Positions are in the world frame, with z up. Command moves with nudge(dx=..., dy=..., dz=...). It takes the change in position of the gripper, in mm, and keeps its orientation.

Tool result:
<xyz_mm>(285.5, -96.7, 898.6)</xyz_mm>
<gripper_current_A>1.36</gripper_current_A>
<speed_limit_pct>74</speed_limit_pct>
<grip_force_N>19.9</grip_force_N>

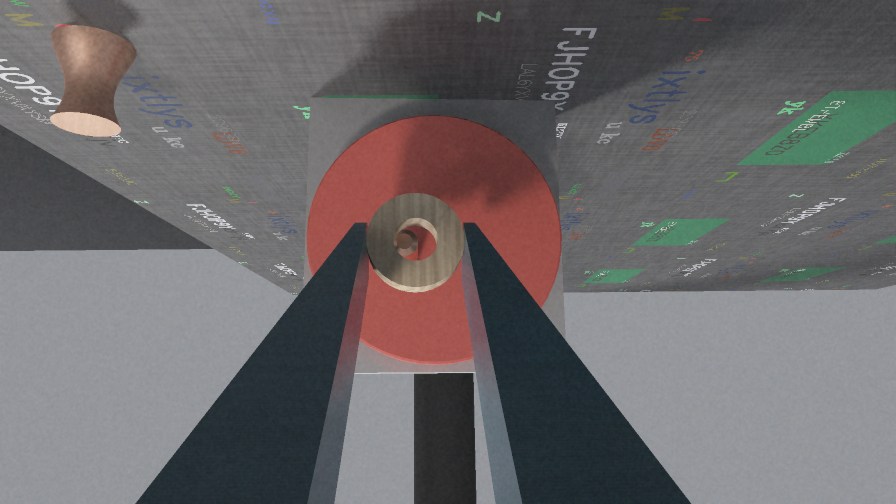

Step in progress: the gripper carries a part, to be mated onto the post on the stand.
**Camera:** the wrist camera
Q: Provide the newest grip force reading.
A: 19.9 N
